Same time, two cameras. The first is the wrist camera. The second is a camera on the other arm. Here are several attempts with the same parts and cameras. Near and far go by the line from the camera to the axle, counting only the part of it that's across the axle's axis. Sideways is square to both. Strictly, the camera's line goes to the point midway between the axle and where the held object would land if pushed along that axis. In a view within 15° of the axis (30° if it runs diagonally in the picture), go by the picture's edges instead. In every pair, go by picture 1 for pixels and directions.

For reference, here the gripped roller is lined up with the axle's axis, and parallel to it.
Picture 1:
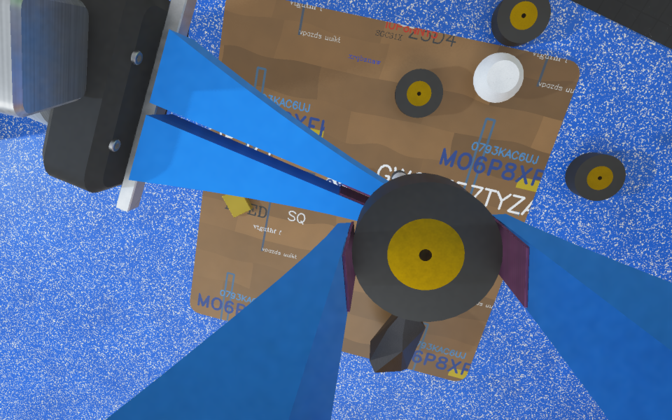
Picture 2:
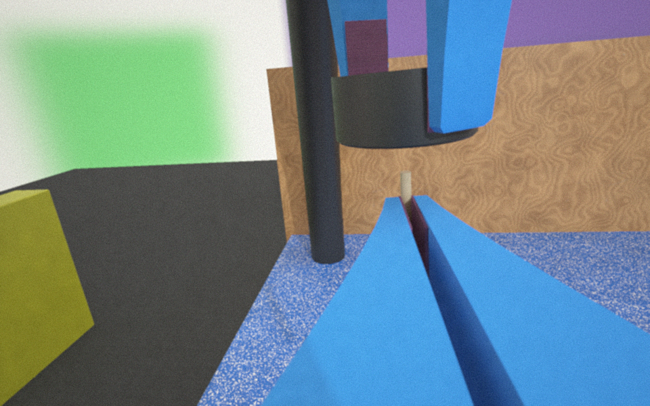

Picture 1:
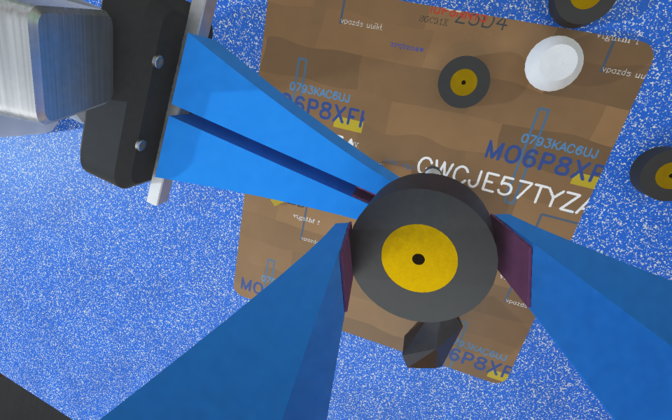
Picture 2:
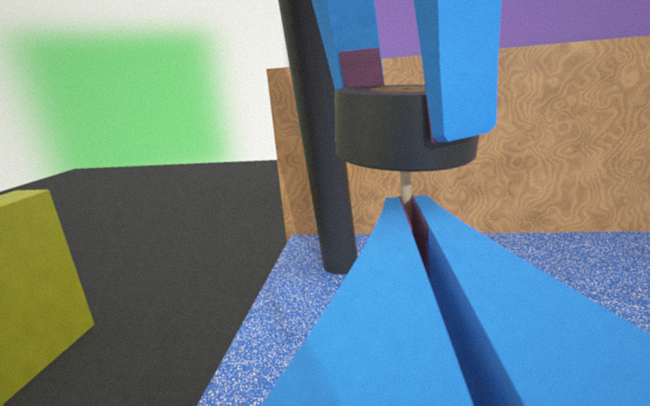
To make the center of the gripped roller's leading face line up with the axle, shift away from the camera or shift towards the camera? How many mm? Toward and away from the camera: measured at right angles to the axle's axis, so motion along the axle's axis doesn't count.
away, 1.2 mm
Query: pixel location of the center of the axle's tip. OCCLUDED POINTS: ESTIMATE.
(428, 231)
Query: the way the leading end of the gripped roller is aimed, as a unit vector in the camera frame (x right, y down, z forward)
[0.31, -0.32, 0.89]
